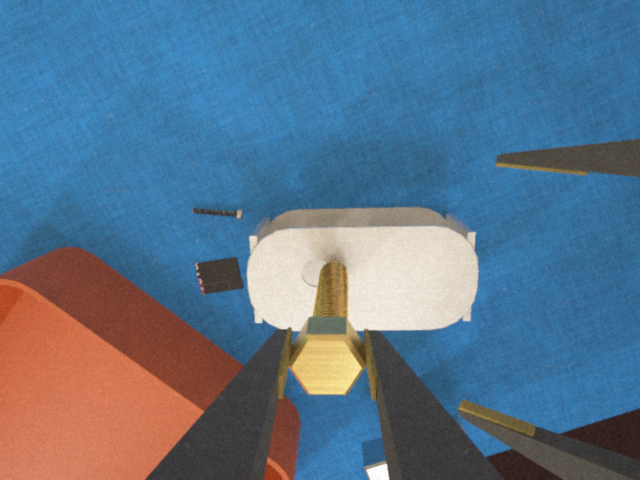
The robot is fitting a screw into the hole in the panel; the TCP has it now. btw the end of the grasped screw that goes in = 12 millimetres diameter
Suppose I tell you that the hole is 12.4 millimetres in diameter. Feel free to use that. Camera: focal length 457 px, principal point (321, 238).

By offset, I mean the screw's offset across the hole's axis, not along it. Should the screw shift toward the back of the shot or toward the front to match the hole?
Toward the back

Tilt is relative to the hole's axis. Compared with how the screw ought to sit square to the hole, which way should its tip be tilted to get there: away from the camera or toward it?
Away from the camera

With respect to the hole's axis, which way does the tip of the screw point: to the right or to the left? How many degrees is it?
1° right

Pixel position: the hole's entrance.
(316, 273)

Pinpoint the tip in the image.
(333, 274)

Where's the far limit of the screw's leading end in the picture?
(332, 287)

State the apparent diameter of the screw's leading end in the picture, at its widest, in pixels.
28

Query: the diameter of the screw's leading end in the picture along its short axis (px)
26

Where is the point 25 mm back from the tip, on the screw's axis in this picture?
(331, 299)

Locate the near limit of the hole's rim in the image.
(317, 259)

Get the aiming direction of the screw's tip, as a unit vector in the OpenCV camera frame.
[0.05, -0.29, 0.96]

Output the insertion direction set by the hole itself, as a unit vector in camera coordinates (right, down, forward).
[0.03, -0.25, 0.97]

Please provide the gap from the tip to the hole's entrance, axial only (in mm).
2.0

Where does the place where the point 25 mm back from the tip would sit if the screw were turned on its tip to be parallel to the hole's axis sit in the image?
(333, 296)

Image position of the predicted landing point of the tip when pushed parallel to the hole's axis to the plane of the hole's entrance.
(333, 272)

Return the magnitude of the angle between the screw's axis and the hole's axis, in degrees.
3
